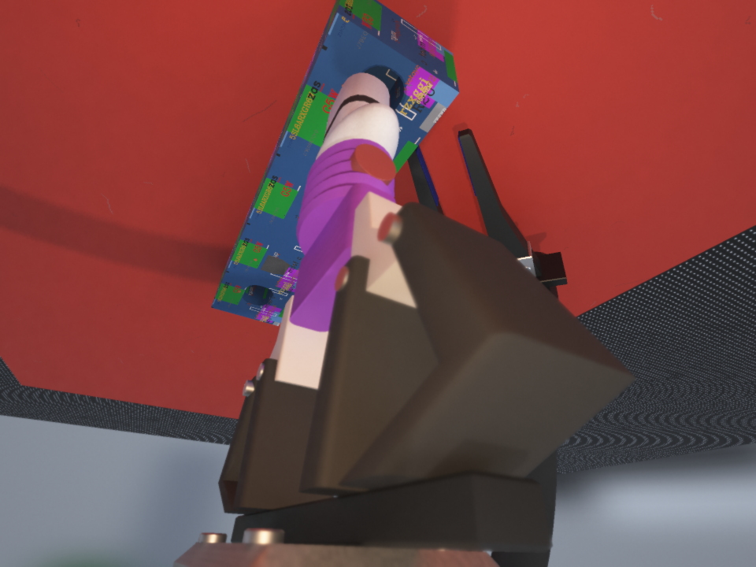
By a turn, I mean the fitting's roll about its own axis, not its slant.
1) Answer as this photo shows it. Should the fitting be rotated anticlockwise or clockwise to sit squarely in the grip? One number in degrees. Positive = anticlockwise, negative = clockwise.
0
